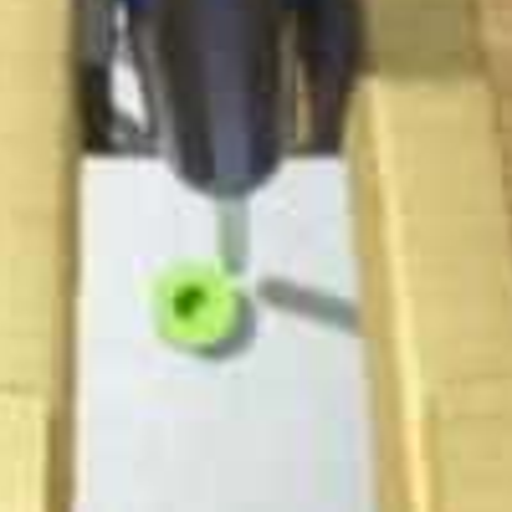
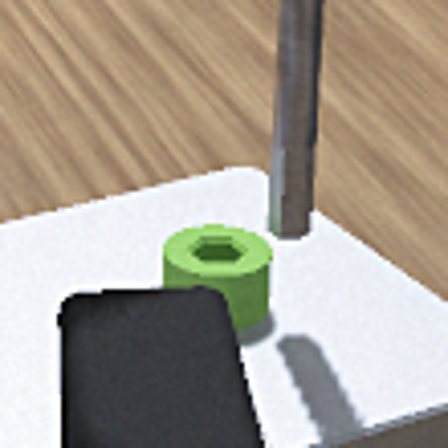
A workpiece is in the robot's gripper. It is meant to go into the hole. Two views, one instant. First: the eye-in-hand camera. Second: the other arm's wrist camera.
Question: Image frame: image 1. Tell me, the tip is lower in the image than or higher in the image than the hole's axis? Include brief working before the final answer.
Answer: Tip at [234, 261], hole at [192, 303]
Gap along the axis ≈ 3.2 mm
Pushed straight in, it lands at [233, 266]
Its miss has a component of 34.9 px up in the image
Scale that way ≈ 7.29 px/mm
Offset = 34.9 / 7.29 = 4.8 mm
Answer: higher

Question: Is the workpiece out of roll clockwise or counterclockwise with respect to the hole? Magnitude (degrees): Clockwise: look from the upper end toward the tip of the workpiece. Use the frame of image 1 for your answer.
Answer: Unclear from this view: somewhere between 5° clockwise and 26° counterclockwise. I'd look again from closer, or from another side.

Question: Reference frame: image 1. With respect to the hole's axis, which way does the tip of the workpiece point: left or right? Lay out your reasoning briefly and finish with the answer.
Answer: Tip at [234, 261]
50 mm back along its center line: [224, 137]
If it were straight, that would be at [257, 156]
The difference has a component of 31.9 px left
At about 10.09 px/mm, that's 31.9 / 10.09 = 3.2 mm
Its upper end leans asin(3.2 / 50) = 4° that way, so its tip points right
Answer: right

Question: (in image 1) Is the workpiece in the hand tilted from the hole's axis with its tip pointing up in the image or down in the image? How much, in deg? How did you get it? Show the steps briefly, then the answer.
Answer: Tip at [234, 261]
50 mm back along its center line: [224, 137]
If it were straight, that would be at [257, 156]
The difference has a component of 21.1 px up in the image
At about 9.65 px/mm, that's 21.1 / 9.65 = 2.2 mm
Its upper end leans asin(2.2 / 50) = 3° that way, so its tip points down in the image
Answer: down, 3°
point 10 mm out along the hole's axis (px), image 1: [194, 289]
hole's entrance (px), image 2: [217, 249]
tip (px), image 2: [289, 233]
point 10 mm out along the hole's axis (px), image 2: [221, 162]
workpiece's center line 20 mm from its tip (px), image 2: [299, 47]
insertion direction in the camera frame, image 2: [-0.01, 0.90, 0.44]
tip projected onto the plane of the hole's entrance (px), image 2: [287, 260]

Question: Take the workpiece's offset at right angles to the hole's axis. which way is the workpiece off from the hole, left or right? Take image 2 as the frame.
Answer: right

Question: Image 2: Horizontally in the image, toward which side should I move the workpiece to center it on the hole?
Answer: The left.
